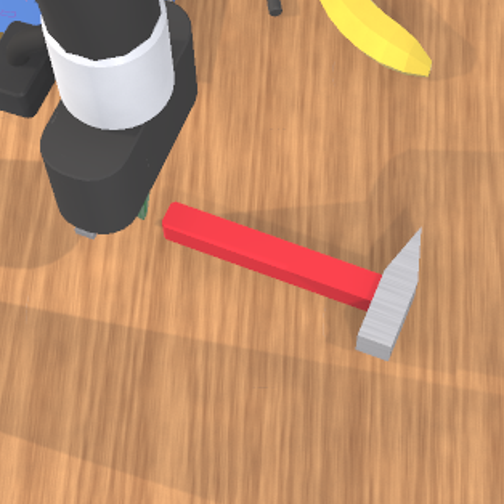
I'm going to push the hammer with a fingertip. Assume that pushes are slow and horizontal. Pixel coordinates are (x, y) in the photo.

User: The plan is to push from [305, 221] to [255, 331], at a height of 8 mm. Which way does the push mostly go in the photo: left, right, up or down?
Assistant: down

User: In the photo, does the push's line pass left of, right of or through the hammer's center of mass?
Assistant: Left of it

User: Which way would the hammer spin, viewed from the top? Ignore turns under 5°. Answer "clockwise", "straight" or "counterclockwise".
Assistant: counterclockwise
